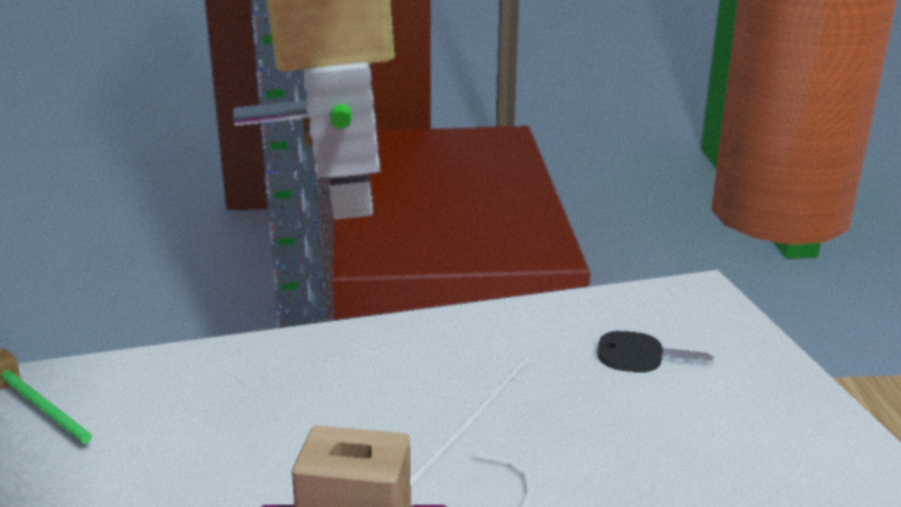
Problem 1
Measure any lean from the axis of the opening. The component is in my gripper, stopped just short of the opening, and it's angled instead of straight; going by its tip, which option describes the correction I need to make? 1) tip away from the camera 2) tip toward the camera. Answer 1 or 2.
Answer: 2
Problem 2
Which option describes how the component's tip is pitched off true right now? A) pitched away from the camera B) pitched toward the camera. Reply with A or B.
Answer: A
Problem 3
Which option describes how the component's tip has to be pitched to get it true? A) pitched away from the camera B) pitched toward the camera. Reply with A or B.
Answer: B
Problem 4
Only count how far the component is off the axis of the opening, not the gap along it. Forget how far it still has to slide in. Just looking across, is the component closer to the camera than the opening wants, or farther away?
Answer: farther away
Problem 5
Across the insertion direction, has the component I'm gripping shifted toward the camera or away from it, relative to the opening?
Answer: It has shifted away from the camera.
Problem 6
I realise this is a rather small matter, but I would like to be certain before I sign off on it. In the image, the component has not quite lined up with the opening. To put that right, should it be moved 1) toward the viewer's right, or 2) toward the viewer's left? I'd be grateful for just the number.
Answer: 2
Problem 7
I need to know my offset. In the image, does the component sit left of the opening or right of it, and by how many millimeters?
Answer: Right of it, 1 mm
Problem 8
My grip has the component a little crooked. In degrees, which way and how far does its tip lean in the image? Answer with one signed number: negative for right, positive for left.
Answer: -3.6°
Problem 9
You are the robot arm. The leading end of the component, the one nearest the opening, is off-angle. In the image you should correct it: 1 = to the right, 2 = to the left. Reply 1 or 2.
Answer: 2
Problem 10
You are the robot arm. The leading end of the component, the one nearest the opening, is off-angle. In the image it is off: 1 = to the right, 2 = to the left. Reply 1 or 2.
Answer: 1
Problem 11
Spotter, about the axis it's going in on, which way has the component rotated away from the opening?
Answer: Counterclockwise
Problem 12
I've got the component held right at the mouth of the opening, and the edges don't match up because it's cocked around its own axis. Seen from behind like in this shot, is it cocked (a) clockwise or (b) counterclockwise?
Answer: b
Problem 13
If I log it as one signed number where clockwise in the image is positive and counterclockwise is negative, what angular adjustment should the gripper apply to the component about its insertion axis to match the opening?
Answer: 14.3°
